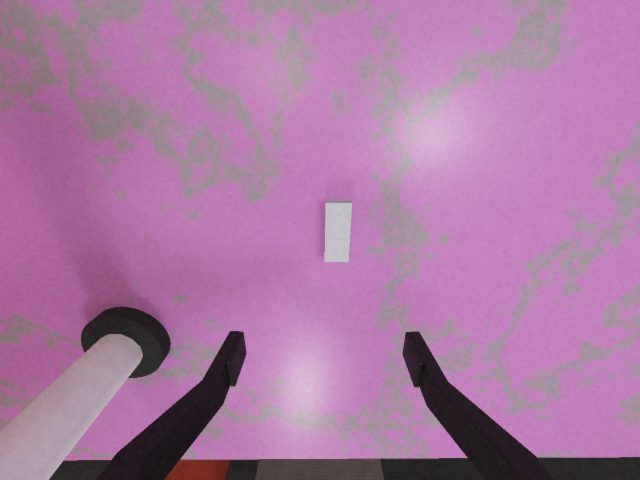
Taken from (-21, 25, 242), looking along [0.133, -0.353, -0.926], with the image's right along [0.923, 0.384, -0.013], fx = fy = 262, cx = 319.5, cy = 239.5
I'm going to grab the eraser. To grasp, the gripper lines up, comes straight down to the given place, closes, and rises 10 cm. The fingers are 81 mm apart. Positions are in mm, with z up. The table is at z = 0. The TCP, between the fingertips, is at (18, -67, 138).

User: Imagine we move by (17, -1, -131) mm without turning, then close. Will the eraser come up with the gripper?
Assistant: Yes.
